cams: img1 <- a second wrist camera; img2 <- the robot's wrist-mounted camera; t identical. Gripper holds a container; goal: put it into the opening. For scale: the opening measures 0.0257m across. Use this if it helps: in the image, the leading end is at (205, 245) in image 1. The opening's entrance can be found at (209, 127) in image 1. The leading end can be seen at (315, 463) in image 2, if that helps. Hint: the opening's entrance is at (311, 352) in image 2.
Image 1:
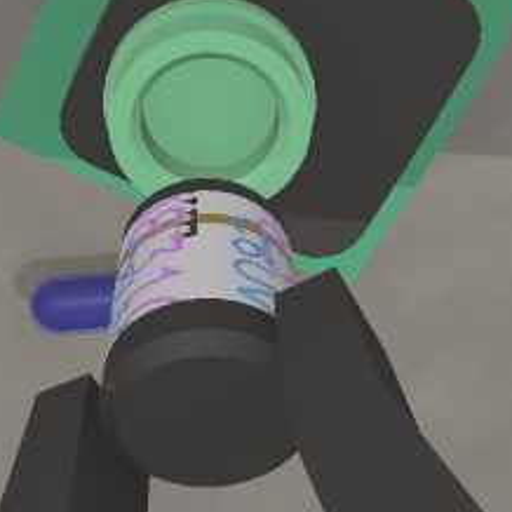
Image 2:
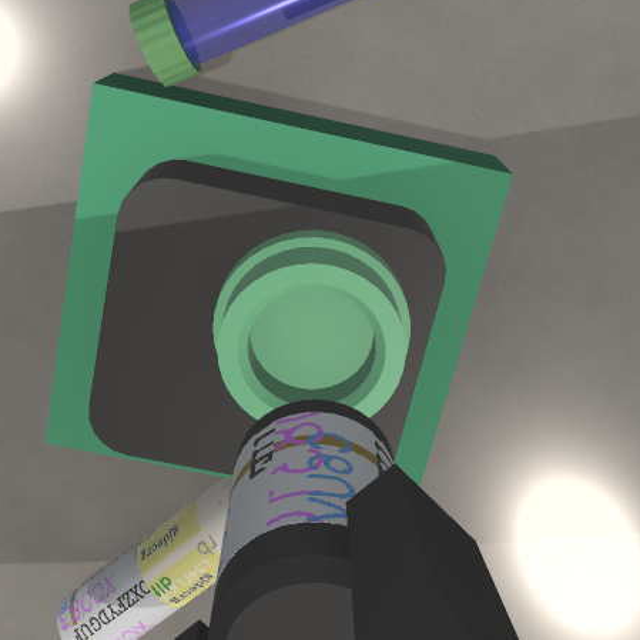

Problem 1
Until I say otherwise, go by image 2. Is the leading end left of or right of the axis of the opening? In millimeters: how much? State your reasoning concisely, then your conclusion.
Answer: Leading end at (315, 463), opening at (311, 352)
Gap along the axis ≈ 40.5 mm
Pushed straight in, it lands at (314, 350)
Its miss has a component of 3.3 px right
Scale that way ≈ 5.05 px/mm
Offset = 3.3 / 5.05 = 0.7 mm
=> Right, 0.7 mm
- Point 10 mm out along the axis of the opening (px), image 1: (210, 151)
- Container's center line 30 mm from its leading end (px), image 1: (207, 377)
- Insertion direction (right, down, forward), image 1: [0.00, -0.31, 0.95]
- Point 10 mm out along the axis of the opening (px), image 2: (311, 375)
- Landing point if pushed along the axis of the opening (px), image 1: (205, 129)
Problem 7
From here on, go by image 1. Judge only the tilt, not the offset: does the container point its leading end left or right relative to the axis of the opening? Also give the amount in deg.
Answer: 0°
